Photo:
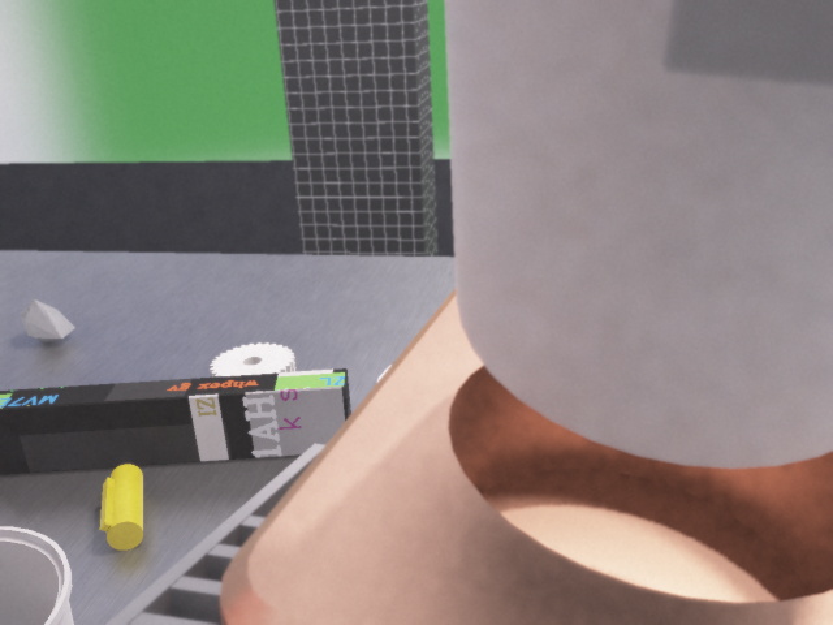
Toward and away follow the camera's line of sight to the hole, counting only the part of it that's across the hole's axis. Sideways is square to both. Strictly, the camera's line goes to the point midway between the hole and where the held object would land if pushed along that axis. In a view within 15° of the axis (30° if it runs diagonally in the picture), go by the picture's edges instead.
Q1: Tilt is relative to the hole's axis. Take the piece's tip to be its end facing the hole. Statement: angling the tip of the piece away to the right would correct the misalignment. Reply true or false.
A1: true

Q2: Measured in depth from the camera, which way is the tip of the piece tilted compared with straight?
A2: Away from the camera

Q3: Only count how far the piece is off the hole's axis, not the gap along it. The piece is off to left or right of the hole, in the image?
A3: Left

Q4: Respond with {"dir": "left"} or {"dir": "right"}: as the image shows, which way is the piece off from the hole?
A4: {"dir": "left"}

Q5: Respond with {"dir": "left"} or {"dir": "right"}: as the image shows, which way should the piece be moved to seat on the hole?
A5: {"dir": "right"}
